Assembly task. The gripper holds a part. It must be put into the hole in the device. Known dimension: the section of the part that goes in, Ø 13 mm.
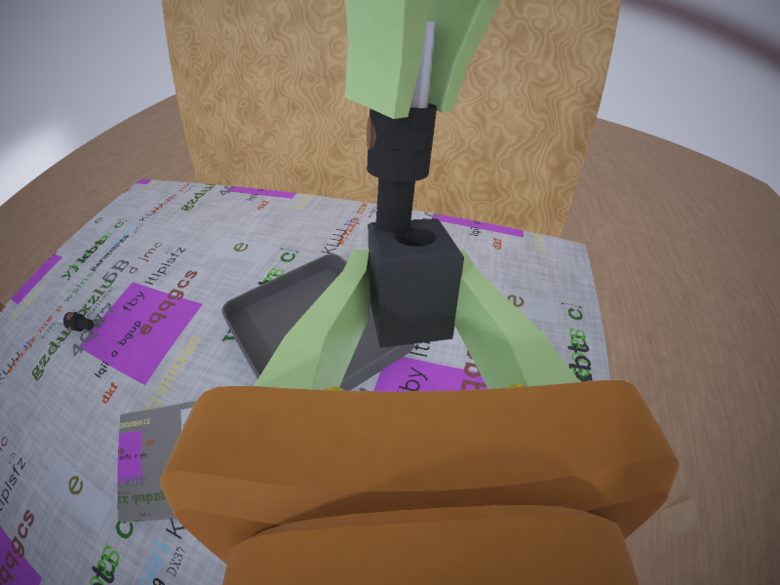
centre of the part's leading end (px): [393, 224]
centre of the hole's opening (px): [415, 236]
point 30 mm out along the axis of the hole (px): [418, 154]
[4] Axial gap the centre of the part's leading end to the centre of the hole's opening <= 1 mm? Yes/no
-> yes
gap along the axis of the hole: 0.7 mm
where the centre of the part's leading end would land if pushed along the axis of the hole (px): [393, 226]
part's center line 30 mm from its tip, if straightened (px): [394, 146]
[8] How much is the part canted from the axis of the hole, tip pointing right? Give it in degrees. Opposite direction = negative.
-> -3.8
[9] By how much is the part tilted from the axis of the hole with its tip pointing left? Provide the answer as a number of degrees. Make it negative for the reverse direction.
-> +3.8
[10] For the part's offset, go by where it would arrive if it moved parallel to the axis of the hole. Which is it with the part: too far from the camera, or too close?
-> Too far from the camera, 7.6 mm.
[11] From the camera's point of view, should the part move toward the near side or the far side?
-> Toward the near side.
